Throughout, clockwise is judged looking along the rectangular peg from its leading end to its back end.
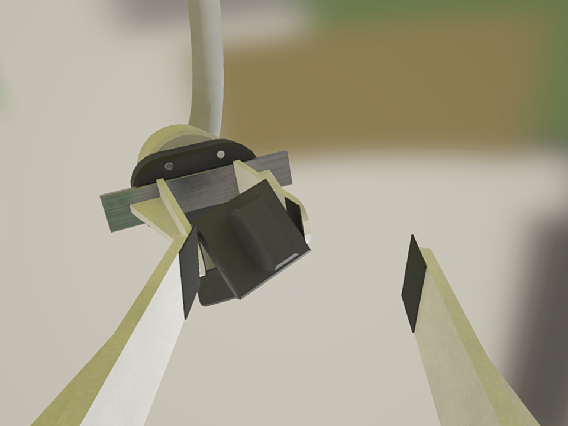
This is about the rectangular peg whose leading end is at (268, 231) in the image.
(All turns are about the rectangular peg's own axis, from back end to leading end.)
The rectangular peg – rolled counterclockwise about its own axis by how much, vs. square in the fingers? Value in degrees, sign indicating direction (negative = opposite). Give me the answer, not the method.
+16

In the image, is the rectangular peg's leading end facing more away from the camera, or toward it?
Toward

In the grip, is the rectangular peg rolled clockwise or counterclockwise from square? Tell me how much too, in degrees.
16 degrees counterclockwise
